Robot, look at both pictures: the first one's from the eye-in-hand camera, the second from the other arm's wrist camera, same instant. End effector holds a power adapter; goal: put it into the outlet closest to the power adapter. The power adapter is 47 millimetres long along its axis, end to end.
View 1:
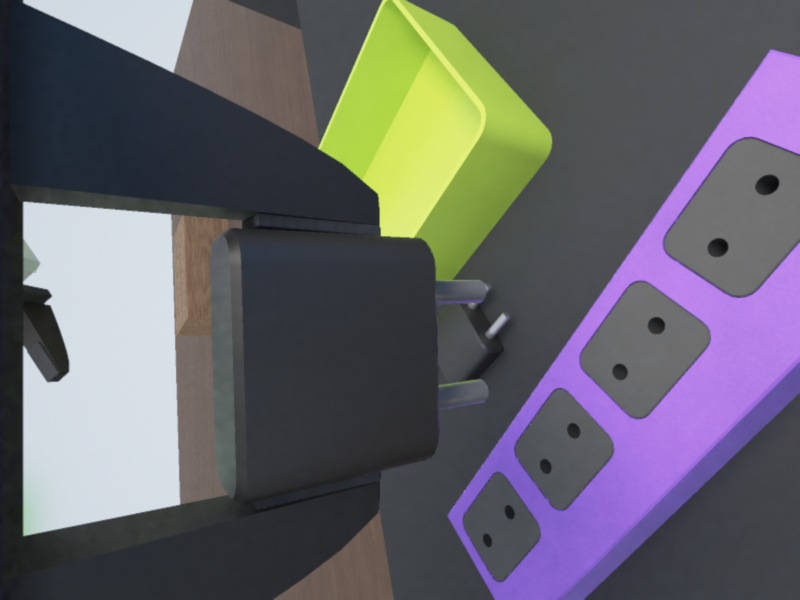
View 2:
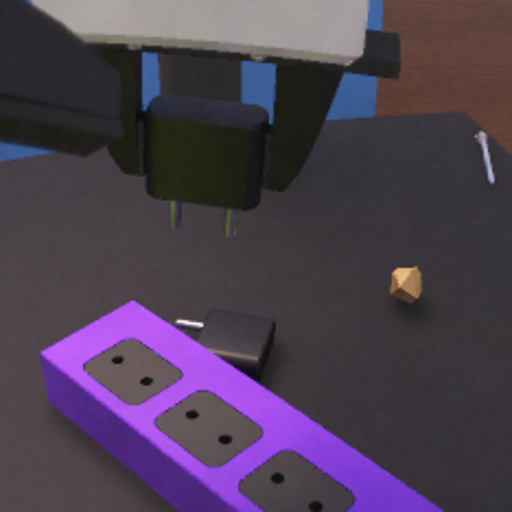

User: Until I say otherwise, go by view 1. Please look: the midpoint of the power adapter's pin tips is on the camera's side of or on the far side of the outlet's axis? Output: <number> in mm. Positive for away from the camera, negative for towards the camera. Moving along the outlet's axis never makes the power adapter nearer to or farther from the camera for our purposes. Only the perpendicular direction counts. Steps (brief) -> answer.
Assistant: View 1: tip at (481, 340), outlet at (637, 349)
View 2: tip at (201, 230), outlet at (208, 426)
Let g be the gap along the axis, d the offset away from view 1's camera, and s the offset downward in view 1
s ≈ -2.3 mm
In view 1 it looks 26.9 mm out along the axis: 0.48 g + 0.88 d + 0.01 s = 26.9
In view 2 it looks 67.1 mm out along the axis: 0.7 g - 0.71 d - 0.08 s = 67.1
Solving: g = 81.5 mm, d = -13.9 mm
=> -13.9
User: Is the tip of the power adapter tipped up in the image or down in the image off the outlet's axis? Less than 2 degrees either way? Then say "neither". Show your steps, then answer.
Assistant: Tip at (481, 340)
30 mm back along its center line: (337, 354)
If it were straight, that would be at (342, 340)
The difference has a component of 13.6 px down in the image
At about 6.4 px/mm, that's 13.6 / 6.4 = 2.1 mm
Its back end leans asin(2.1 / 30) = 4° that way, so its tip points up in the image
=> up
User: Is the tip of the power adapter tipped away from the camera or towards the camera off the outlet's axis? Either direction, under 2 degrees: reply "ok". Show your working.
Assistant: If it were straight, the power adapter would be seen about 45° from end-on
It's seen about 49° from end-on
Its back end leans 49 - 45 = 4° away from the camera, so its tip points towards the camera
=> towards
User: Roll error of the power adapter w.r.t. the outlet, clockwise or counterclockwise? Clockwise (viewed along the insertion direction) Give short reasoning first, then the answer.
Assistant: Across its tip, its midline runs from (480, 280) to (483, 401)
Matched to the outlet, that would run from (506, 291) to (460, 384)
So it's rolled about 37° counterclockwise
=> counterclockwise
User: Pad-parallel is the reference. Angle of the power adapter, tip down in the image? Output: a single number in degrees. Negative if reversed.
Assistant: -2
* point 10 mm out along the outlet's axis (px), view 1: (619, 349)
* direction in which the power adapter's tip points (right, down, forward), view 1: [0.84, -0.03, 0.53]
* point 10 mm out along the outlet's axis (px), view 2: (208, 408)
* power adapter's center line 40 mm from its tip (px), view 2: (206, 129)
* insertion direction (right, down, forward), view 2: [0.05, 0.69, 0.72]
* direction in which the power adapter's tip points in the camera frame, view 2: [-0.01, 0.64, 0.77]
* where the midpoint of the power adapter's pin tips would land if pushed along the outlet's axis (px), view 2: (206, 402)
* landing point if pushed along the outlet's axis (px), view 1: (684, 341)
